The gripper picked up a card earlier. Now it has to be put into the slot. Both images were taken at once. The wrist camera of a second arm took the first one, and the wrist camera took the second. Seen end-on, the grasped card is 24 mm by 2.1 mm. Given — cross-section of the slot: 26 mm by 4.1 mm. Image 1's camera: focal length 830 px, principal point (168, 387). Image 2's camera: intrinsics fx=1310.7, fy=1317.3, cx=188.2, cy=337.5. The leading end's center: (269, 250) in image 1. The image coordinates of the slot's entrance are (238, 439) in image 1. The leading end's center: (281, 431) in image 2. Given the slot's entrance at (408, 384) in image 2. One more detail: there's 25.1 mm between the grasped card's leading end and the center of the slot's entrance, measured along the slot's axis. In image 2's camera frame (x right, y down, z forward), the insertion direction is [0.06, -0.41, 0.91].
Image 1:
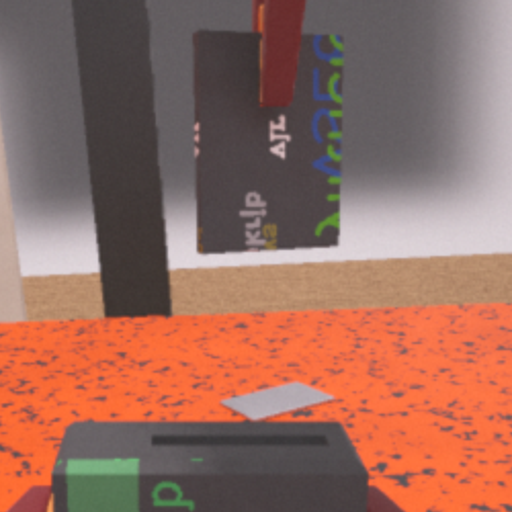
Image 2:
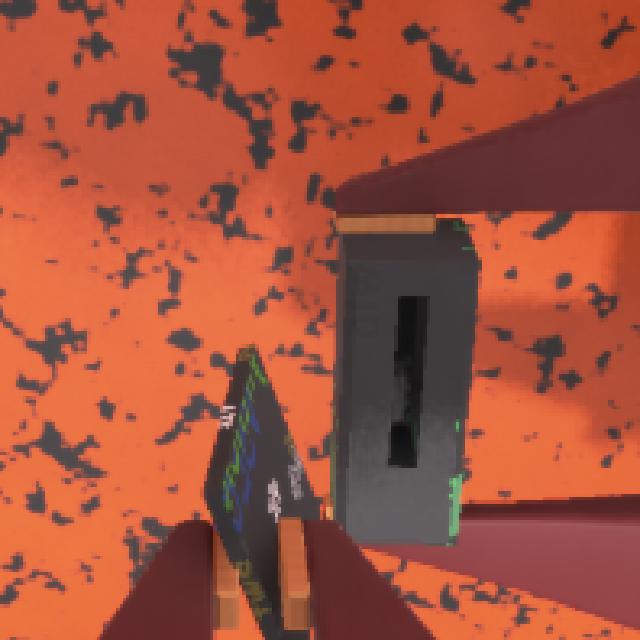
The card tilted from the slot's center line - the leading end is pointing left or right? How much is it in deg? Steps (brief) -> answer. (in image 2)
Leading end at (281, 431)
30 mm back along its center line: (256, 582)
If it were straight, that would be at (283, 576)
The difference has a component of 27.9 px left
At about 10.16 px/mm, that's 27.9 / 10.16 = 2.7 mm
Its back end leans asin(2.7 / 30) = 5° that way, so its leading end points right
=> 5° right

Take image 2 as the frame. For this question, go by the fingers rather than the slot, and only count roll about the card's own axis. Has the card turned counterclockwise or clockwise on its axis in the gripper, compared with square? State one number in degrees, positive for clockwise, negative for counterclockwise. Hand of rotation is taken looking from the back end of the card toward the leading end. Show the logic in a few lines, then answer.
Across its leading end, its midline runs from (273, 433) to (290, 429)
Square in the fingers, that would run from (272, 431) to (290, 432)
So it's rolled about 21° counterclockwise
=> -21

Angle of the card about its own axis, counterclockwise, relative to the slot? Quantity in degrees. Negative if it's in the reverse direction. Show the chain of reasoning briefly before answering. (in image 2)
Across its leading end, its midline runs from (273, 433) to (290, 429)
Matched to the slot, that would run from (272, 431) to (290, 432)
So it's rolled about 21° counterclockwise
=> 21

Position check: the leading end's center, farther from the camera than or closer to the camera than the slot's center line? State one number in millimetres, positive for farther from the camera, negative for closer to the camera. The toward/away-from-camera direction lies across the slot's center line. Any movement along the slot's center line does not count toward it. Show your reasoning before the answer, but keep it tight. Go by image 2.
Image 2: leading end at (281, 431), slot at (408, 384)
Image 1: leading end at (269, 250), slot at (238, 439)
Let g be the gap along the axis, d the offset away from image 2's camera, and s the offset to the right in image 2
s ≈ -16.6 mm
In image 2 it looks 2.5 mm out along the axis: 0.45 g + 0.89 d + 0.09 s = 2.5
In image 1 it looks 30.1 mm out along the axis: 0.93 g - 0.09 d - 0.37 s = 30.1
Solving: g = 25.0 mm, d = -8.1 mm
=> -8.1
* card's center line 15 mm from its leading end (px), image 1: (269, 151)
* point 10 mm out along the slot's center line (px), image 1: (240, 375)
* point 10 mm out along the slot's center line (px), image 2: (415, 417)
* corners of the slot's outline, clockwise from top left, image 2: (398, 295), (429, 296), (417, 467), (388, 466)
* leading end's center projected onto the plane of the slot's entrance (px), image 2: (280, 344)
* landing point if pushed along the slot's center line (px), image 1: (264, 400)

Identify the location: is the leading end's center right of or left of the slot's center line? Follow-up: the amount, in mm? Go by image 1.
3.7 mm right

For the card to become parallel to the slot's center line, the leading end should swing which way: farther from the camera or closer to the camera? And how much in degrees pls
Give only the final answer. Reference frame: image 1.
5° farther

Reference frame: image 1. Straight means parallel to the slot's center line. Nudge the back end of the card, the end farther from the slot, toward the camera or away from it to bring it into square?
Toward the camera
